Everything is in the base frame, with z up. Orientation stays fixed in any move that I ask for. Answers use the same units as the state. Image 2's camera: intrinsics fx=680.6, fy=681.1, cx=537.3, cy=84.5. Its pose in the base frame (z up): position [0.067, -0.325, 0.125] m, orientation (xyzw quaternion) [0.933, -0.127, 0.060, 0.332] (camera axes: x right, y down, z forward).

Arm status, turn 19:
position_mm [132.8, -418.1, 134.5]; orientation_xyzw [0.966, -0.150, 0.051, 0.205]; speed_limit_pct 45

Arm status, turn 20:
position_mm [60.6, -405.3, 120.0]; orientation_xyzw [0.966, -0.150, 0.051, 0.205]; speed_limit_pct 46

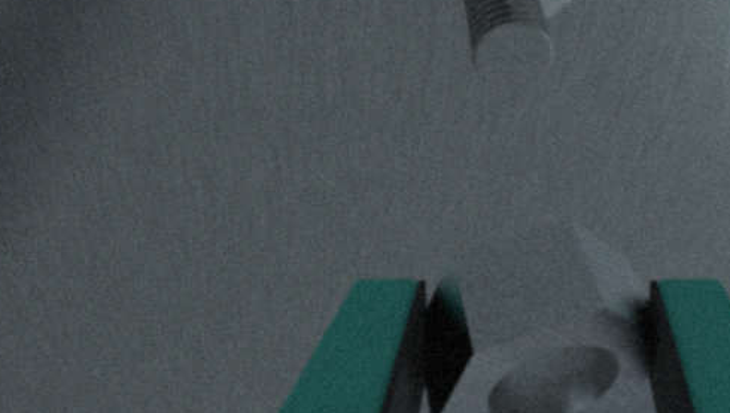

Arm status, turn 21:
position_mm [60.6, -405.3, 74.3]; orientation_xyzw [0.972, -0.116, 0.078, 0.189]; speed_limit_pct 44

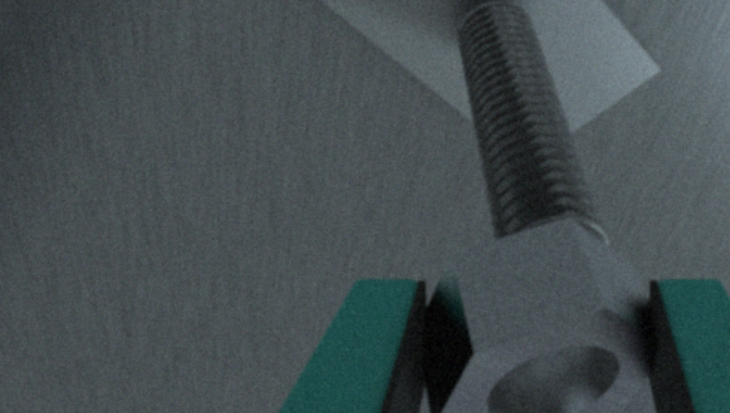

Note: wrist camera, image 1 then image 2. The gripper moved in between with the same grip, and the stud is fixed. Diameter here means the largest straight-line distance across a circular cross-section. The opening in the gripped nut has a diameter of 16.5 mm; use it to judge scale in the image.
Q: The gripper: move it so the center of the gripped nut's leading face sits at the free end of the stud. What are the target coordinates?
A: [65.9, -406.1, 69.7]
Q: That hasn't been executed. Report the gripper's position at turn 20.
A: [60.6, -405.3, 120.0]
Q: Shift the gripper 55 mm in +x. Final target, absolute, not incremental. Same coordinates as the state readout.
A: [115.6, -405.3, 74.3]
